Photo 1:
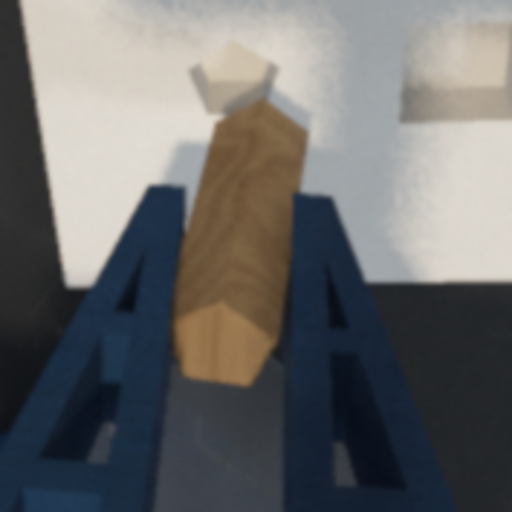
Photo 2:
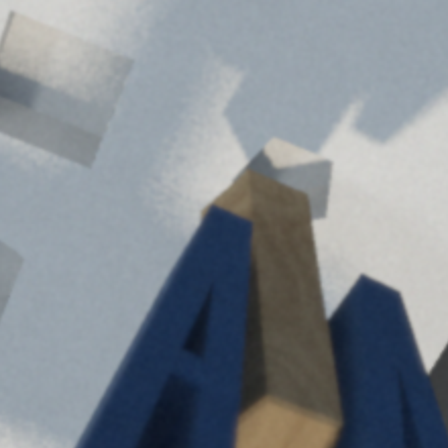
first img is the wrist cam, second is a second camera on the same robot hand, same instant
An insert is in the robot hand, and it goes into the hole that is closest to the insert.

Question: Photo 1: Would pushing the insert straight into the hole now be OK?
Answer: No. Swing the insert's tail end 7° to the right, pivoting on its tip. Twist it 5° anticlockwise, as seen from its tail end. Move the insert 3.4 mm to the left and 1.1 mm nearer to the camera. Then guide it straight in.
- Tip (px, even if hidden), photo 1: (261, 137)
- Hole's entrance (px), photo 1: (234, 81)
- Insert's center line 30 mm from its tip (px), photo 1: (228, 296)
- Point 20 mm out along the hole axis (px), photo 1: (232, 171)
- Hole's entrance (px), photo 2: (285, 185)
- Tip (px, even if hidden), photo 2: (256, 214)
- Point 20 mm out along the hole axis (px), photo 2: (277, 275)
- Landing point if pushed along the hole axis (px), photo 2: (262, 166)
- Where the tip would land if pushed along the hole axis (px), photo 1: (260, 88)

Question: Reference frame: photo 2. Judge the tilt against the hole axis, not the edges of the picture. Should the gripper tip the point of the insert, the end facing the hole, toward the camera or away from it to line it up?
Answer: Away from it

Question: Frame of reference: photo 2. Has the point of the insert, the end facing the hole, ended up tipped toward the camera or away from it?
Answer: Toward the camera
